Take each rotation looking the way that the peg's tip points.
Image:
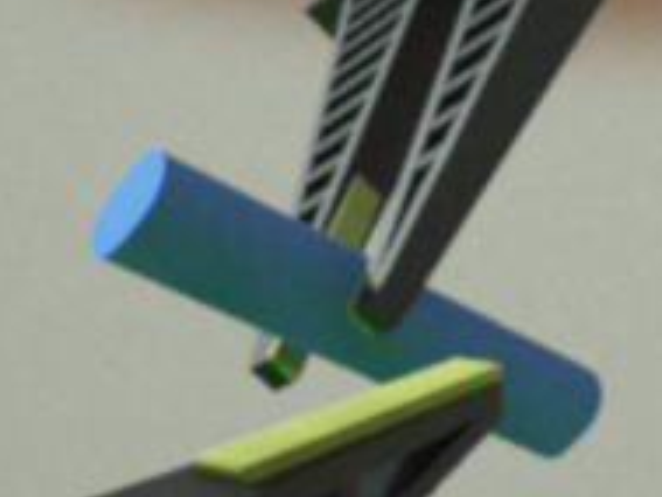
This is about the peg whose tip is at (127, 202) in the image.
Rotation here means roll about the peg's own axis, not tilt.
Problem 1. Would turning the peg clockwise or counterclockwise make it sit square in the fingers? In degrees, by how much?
counterclockwise, 25.5 degrees
